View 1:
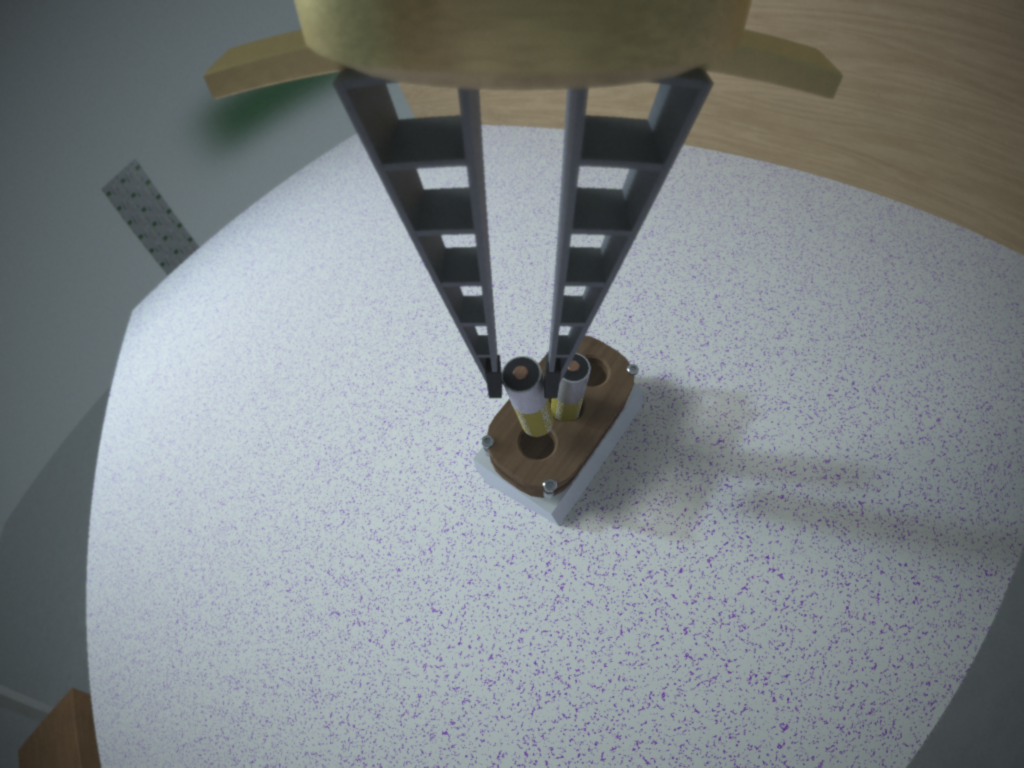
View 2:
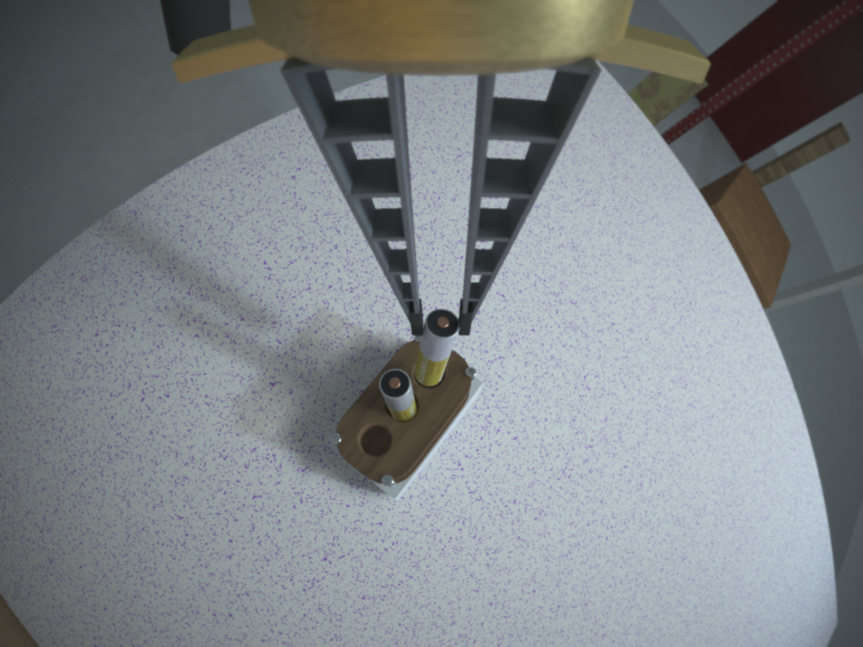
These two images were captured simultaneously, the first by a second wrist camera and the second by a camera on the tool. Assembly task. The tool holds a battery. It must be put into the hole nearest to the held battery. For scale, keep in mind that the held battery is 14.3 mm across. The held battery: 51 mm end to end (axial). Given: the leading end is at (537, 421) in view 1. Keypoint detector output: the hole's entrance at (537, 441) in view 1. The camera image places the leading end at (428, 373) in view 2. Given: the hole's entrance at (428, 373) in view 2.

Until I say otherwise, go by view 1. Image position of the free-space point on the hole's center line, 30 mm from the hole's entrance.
(539, 415)

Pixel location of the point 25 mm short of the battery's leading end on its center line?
(530, 400)

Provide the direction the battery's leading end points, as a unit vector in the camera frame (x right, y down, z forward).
[0.14, 0.38, 0.91]

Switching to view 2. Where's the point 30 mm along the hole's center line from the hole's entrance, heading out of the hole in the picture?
(426, 350)

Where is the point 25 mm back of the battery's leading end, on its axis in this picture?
(434, 351)

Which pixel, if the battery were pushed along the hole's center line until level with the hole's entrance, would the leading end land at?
(429, 381)

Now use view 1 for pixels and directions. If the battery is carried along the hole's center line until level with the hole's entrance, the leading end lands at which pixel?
(536, 432)

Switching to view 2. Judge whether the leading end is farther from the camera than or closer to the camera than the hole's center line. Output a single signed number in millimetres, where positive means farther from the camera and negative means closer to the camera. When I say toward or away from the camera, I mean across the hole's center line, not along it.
-4.9

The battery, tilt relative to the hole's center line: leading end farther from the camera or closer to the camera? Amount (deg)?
3° closer

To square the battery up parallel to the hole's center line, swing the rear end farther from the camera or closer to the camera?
Closer

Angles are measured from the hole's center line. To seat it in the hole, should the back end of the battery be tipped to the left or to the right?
left

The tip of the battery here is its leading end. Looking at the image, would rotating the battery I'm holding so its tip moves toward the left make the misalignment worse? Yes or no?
Yes
